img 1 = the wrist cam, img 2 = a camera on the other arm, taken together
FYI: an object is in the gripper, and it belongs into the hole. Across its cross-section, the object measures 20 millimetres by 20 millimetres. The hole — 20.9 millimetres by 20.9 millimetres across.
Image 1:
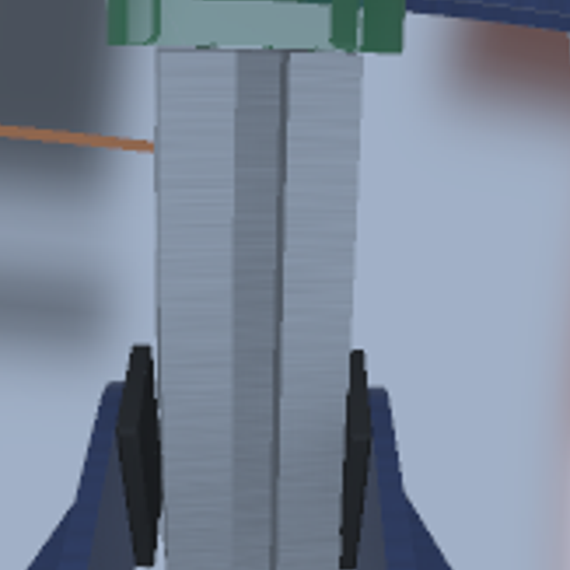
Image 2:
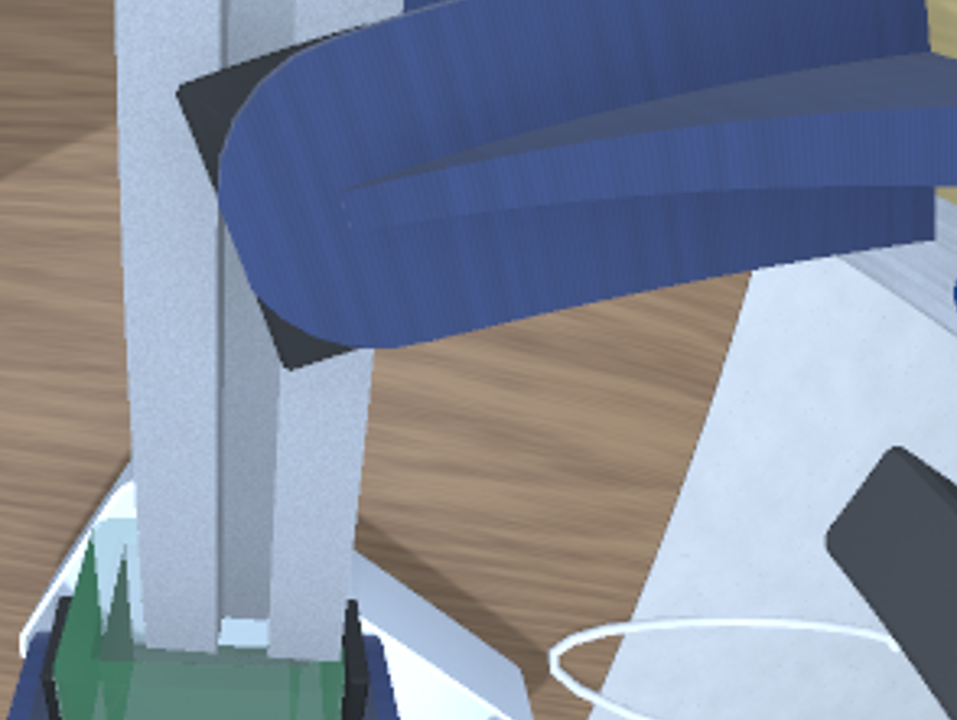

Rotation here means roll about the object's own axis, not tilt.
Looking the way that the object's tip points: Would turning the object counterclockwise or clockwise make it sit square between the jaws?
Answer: Counterclockwise
